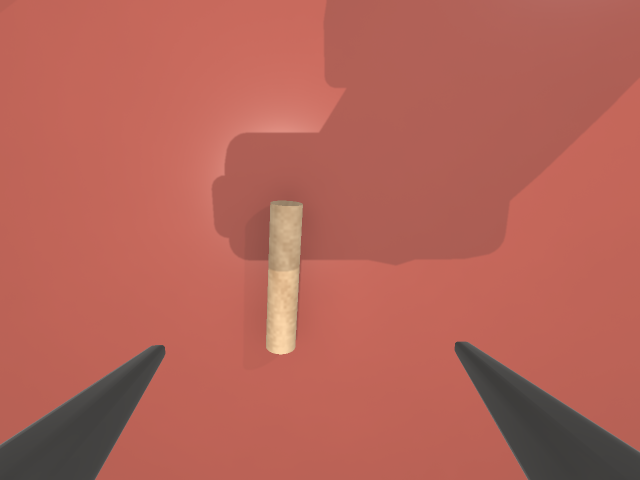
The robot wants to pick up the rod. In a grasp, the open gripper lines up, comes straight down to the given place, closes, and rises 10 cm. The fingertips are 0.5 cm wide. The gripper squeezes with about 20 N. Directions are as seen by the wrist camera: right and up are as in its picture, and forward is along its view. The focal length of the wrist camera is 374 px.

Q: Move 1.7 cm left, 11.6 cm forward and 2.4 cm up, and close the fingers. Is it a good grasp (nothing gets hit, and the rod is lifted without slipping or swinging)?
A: No

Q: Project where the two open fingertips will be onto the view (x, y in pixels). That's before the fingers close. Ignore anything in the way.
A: (215, 255) and (358, 254)

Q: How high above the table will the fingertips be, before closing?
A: 1.8 cm

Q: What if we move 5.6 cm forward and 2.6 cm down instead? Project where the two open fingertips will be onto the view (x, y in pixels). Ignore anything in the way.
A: (216, 371) and (410, 368)

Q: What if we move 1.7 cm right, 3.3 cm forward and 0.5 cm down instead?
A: (243, 337) and (467, 334)

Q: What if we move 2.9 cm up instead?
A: (165, 254) and (454, 252)

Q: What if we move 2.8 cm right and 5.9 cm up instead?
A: (256, 153) and (544, 153)

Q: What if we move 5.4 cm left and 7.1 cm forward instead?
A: (115, 307) and (295, 305)

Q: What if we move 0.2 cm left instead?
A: (157, 350) and (447, 346)

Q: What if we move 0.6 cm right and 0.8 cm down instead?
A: (183, 375) and (472, 371)
